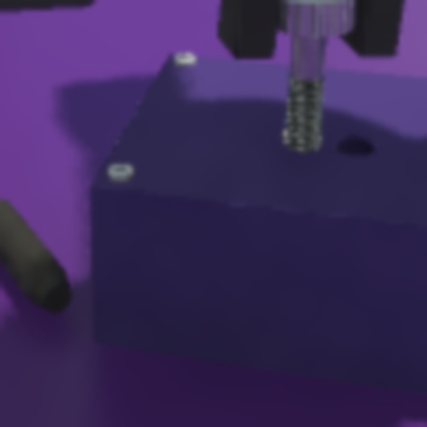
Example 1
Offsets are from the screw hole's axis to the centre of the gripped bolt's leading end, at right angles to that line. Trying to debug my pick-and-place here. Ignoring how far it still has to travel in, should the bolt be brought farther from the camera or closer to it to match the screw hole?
Farther

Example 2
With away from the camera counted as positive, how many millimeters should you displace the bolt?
3.8 mm

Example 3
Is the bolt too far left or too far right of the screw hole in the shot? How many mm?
Left, 11.8 mm
